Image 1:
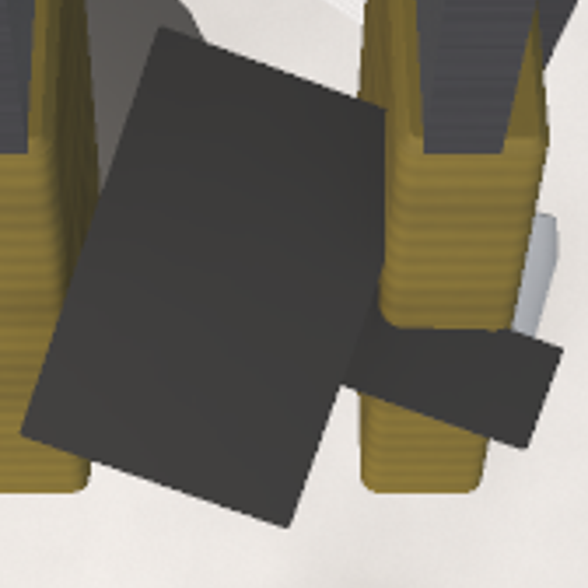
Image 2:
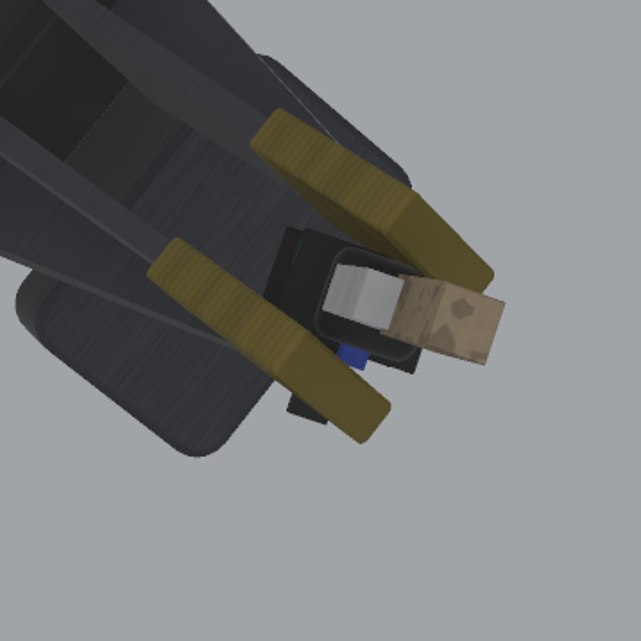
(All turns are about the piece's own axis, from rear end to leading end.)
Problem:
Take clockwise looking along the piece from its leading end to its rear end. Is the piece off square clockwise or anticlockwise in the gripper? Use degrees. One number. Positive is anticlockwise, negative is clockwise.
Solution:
20
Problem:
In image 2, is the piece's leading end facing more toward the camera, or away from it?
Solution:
Toward
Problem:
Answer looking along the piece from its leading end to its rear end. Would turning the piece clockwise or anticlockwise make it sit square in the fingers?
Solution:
Clockwise
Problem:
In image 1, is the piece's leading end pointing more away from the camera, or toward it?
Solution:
Away
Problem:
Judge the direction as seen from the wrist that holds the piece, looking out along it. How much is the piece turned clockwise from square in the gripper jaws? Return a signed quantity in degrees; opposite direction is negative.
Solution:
20
